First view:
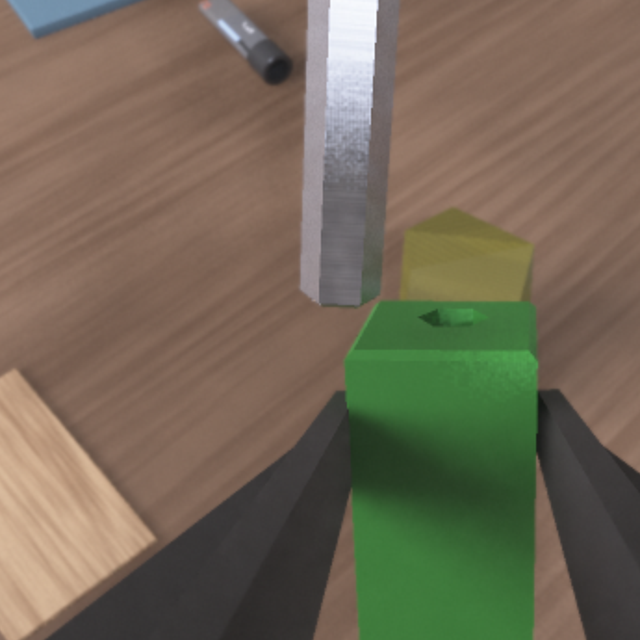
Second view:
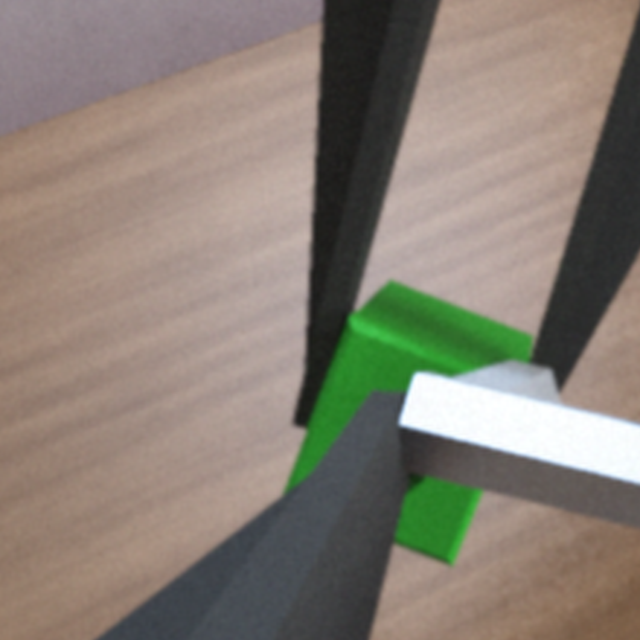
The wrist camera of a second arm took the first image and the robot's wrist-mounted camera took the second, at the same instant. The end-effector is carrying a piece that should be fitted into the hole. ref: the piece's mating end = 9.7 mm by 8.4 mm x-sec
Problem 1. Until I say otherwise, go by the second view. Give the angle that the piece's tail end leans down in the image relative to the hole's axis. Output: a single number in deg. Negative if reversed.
-7

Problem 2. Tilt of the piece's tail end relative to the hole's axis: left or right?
left

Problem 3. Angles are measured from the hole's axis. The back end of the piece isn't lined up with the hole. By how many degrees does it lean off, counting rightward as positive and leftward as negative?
-4°

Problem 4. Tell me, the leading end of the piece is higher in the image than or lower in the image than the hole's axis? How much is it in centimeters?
1.04 cm higher

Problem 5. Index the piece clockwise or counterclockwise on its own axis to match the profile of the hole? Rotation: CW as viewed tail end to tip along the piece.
clockwise

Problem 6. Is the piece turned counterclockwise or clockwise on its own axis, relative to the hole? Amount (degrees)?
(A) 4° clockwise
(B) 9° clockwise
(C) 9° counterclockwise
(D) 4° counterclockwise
C
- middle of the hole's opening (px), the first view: [453, 317]
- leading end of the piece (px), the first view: [340, 296]
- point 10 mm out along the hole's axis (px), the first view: [452, 246]
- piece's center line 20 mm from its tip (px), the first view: [348, 131]
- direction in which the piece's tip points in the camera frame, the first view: [-0.10, 0.90, 0.42]
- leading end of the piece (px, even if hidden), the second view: [523, 398]
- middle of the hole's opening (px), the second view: [388, 466]
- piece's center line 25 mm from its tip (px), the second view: [499, 411]
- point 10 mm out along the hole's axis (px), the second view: [378, 485]
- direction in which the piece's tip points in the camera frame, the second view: [0.11, -0.03, 0.99]
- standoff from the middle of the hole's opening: 0.72 cm
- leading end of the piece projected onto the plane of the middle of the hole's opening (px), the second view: [525, 387]
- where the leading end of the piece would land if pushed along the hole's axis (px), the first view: [343, 352]

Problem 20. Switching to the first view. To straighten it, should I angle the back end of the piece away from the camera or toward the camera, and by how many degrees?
Away from the camera, 6 degrees

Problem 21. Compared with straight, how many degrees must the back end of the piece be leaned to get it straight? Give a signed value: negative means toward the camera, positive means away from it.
+6°
